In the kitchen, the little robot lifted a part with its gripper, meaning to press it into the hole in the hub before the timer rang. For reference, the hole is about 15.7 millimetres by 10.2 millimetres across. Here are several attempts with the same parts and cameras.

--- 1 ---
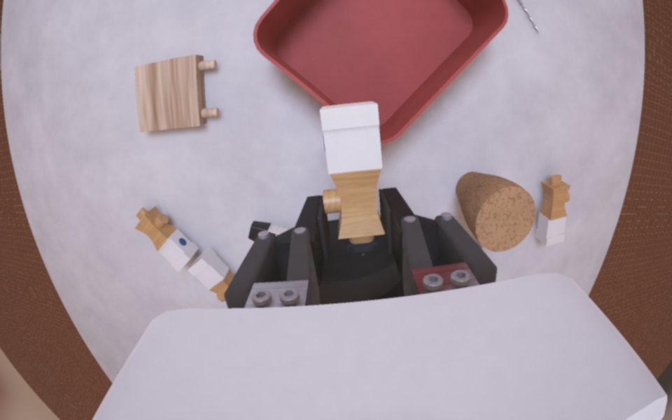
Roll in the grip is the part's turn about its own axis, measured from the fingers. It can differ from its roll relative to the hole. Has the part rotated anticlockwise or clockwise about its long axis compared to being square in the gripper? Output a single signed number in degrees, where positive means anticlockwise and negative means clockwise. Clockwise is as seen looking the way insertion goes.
0

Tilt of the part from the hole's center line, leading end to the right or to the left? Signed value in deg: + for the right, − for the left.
0

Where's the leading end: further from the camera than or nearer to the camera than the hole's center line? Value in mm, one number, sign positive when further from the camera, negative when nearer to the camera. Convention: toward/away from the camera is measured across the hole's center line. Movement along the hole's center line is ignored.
0.0
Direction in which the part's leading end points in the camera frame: [0.12, 0.91, 0.39]
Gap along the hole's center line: 4.4 mm

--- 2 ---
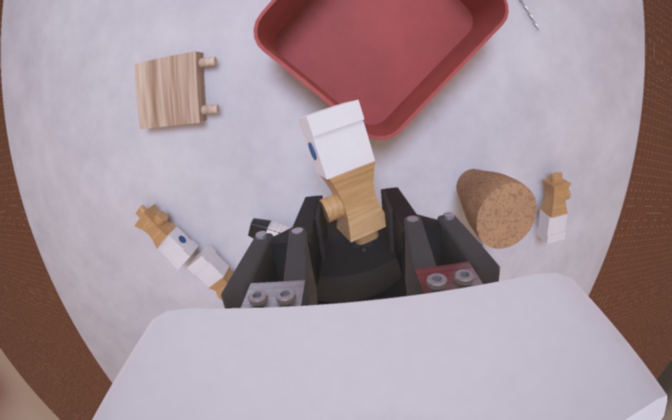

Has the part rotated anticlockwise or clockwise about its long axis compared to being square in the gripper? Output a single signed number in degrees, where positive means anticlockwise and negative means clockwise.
+19

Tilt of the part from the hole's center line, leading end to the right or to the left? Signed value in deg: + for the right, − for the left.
+11

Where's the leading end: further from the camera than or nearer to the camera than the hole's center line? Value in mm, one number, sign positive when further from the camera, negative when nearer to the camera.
-0.3
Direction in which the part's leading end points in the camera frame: [0.30, 0.89, 0.35]
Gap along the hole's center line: 2.1 mm

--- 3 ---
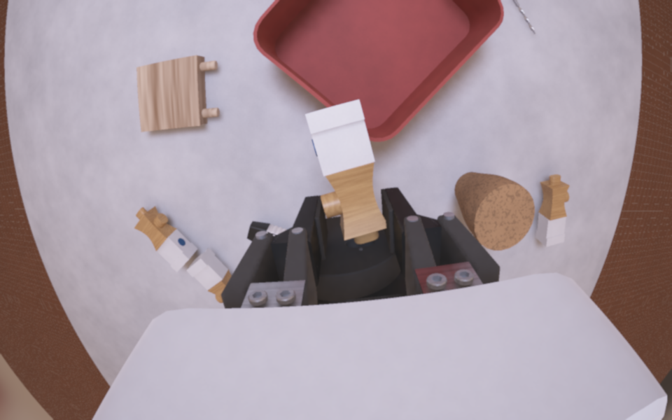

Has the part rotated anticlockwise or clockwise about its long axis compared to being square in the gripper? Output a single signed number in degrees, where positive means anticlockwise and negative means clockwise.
+6

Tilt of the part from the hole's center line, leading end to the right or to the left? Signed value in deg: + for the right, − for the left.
+9

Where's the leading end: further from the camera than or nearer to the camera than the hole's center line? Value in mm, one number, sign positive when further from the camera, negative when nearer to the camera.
-1.7
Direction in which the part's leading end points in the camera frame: [0.27, 0.91, 0.31]
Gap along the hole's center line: 2.2 mm

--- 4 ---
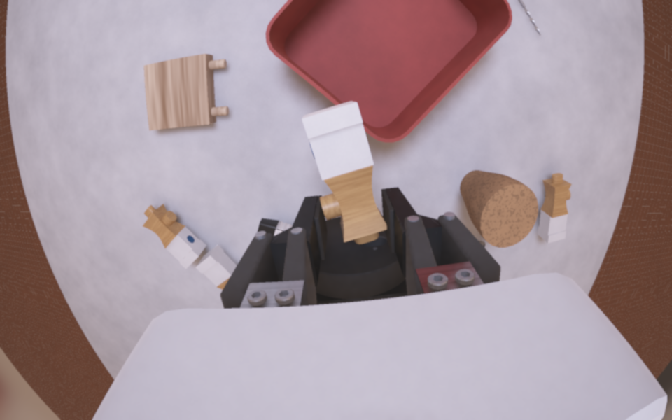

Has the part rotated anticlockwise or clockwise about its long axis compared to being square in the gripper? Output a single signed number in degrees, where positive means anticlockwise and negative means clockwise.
+4

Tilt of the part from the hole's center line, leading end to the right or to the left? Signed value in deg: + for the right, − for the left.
+10

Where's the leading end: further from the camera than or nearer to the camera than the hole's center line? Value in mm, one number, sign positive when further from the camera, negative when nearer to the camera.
-6.1
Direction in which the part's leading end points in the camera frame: [0.29, 0.88, 0.37]
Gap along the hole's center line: 5.3 mm

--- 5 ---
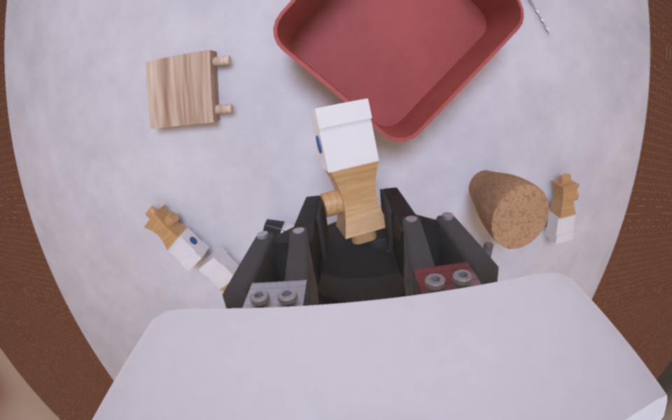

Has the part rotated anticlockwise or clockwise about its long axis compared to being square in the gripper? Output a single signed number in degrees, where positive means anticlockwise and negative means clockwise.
+13

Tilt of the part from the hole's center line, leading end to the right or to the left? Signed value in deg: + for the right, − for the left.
+6

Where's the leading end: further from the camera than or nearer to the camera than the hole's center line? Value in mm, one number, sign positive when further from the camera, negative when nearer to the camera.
-2.2
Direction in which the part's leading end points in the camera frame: [0.21, 0.94, 0.28]
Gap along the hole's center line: 4.6 mm

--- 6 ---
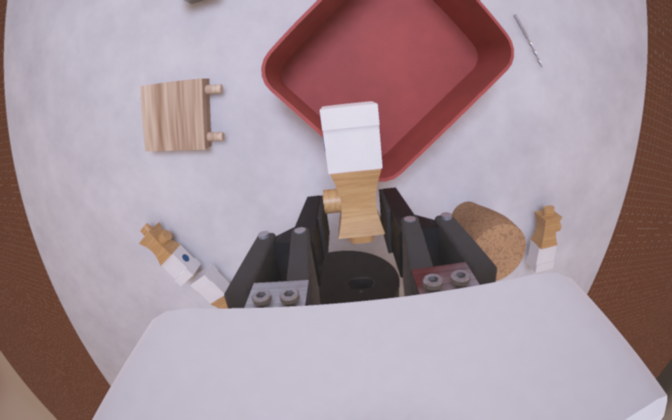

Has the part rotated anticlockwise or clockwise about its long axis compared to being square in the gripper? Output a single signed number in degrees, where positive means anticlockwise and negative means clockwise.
0

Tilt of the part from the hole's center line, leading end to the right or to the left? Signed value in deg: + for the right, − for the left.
+2

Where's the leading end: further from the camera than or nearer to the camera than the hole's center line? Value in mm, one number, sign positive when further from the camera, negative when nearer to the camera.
-0.7
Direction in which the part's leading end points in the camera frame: [0.12, 0.91, 0.39]
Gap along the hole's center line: 30.2 mm

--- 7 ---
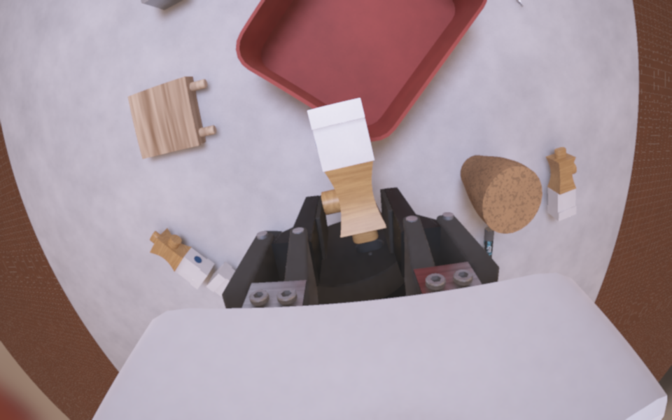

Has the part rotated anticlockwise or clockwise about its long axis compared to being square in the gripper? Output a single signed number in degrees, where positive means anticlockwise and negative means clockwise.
-1

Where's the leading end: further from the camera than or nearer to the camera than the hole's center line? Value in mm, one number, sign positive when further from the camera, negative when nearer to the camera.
-3.1
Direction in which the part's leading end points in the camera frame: [0.23, 0.94, 0.24]
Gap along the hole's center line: 6.2 mm

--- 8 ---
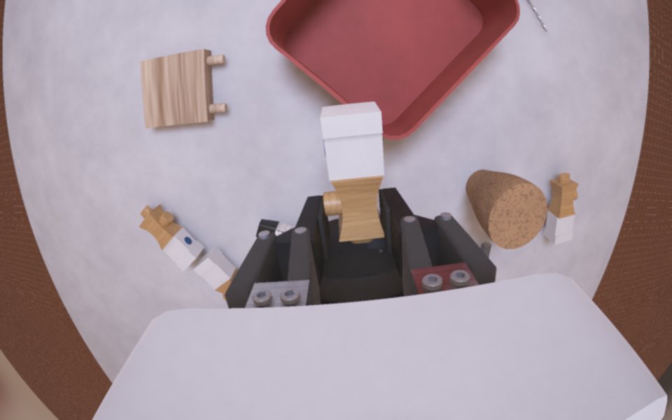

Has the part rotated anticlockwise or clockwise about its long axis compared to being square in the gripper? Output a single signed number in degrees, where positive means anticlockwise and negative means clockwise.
0

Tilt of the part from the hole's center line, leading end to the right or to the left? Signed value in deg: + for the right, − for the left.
-1

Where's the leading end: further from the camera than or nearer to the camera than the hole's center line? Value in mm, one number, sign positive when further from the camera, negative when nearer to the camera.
+4.6
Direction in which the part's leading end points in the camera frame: [0.12, 0.85, 0.51]
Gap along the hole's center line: 0.9 mm
